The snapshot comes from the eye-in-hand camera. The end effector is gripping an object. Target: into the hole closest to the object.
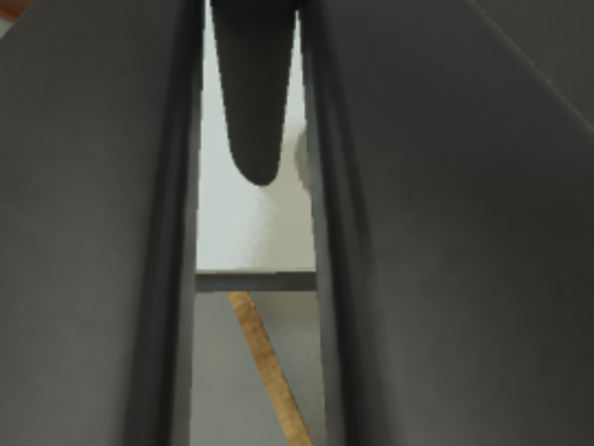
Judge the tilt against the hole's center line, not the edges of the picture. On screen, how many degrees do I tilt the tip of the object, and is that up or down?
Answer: 3°, up
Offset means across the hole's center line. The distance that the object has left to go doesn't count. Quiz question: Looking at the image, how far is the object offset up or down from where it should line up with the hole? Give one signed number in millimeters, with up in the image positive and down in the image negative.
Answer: -1.4 mm
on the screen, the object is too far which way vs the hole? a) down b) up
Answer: a
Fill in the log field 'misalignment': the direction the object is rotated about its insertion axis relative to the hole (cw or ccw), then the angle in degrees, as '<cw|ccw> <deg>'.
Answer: ccw 21
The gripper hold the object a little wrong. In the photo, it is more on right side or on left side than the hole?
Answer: Left side
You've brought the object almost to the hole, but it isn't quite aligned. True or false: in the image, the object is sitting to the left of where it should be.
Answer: True
